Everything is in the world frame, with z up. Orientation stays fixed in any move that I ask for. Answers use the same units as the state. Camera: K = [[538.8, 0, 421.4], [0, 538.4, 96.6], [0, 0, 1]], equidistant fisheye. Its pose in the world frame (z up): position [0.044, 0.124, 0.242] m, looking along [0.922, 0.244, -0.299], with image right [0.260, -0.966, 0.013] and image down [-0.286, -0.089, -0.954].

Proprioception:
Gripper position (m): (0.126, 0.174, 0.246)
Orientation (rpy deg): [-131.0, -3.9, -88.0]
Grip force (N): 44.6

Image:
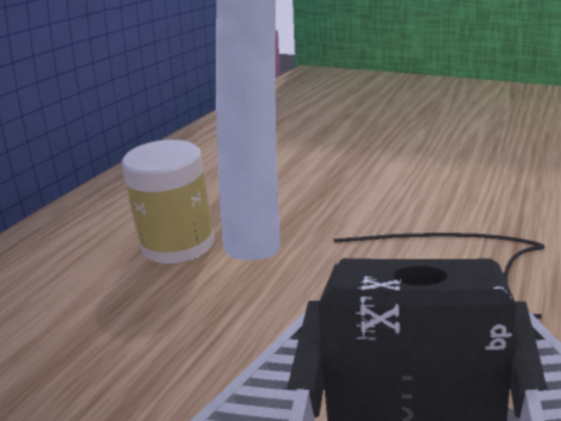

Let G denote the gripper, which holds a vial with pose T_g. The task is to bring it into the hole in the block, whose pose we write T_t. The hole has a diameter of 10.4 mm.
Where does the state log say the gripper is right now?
(0.126, 0.174, 0.246)
